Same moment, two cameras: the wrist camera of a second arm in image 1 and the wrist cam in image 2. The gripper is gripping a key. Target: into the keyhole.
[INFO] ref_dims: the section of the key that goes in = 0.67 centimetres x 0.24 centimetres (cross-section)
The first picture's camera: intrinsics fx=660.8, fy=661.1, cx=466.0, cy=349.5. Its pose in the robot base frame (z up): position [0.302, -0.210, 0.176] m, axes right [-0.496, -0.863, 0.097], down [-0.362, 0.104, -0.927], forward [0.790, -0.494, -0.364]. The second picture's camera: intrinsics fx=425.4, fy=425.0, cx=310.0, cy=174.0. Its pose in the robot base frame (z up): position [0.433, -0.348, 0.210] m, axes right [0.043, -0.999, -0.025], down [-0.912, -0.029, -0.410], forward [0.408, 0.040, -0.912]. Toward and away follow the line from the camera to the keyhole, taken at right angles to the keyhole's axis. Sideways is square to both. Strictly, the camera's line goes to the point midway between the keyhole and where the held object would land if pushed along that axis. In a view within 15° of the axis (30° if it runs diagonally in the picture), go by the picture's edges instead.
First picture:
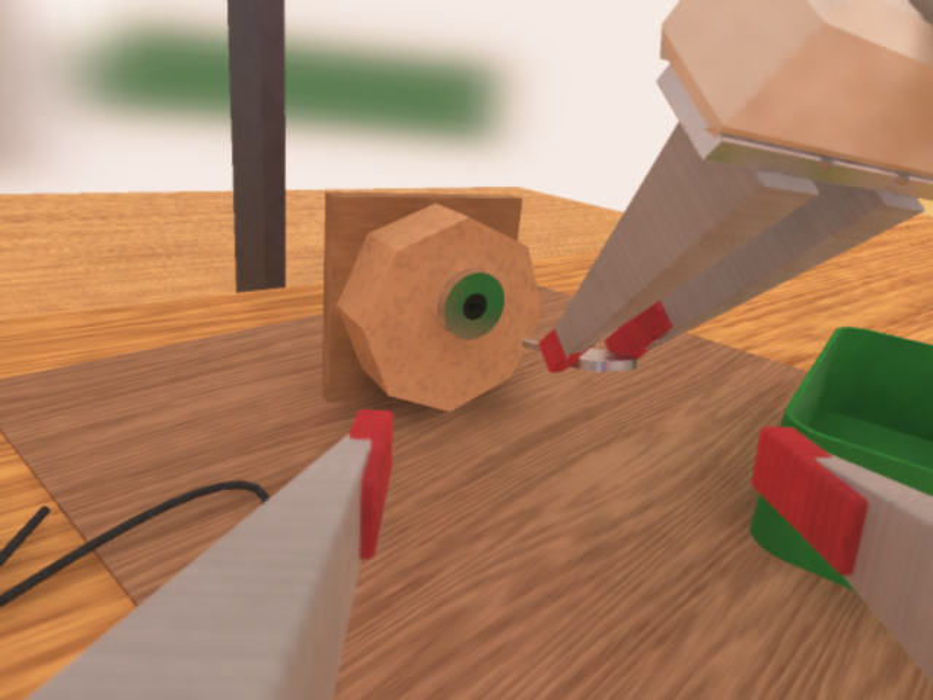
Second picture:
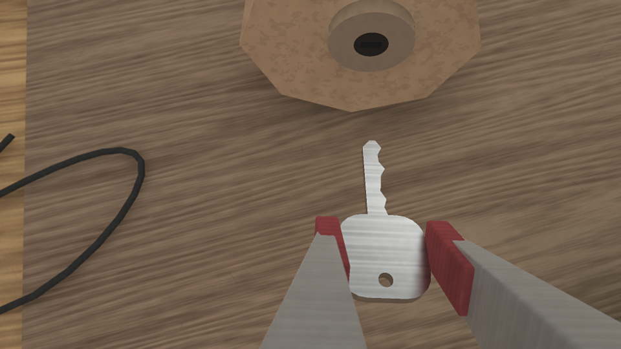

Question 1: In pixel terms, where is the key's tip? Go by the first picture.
(523,342)

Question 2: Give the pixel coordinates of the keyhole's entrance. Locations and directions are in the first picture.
(475,306)

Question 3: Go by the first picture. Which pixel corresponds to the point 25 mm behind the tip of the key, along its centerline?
(564,352)

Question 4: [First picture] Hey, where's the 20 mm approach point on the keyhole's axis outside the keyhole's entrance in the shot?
(498,321)

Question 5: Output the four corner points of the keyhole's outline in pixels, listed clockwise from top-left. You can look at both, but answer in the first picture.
(468,303), (482,302), (481,309), (467,310)

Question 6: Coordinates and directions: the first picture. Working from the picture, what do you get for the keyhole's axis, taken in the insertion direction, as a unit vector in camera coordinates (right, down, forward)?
[-0.50, -0.36, 0.79]

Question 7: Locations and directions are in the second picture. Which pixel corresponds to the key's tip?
(371,143)

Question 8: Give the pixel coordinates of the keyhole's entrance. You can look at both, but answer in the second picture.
(371,44)

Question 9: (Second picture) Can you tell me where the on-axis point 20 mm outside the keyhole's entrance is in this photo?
(371,90)

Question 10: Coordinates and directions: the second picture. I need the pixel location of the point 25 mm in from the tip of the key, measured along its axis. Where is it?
(377,207)

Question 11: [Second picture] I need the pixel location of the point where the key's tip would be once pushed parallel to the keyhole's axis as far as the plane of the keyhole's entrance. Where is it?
(369,48)

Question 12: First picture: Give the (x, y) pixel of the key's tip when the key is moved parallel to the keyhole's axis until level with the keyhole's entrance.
(474,311)

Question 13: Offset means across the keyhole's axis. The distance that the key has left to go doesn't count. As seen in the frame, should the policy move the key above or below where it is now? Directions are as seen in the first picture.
Above

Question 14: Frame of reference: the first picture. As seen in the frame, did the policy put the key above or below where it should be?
Below

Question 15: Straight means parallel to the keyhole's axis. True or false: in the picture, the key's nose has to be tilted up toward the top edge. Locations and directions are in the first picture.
True

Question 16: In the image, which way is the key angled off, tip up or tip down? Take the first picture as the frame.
Tip down

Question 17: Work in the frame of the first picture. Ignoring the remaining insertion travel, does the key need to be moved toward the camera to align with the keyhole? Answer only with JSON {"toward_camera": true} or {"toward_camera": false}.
{"toward_camera": true}

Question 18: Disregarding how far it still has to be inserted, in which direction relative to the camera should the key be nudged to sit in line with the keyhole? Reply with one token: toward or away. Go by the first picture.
toward

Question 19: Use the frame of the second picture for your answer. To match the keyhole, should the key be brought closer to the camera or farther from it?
Closer

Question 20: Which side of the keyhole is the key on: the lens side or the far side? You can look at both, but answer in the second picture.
the far side
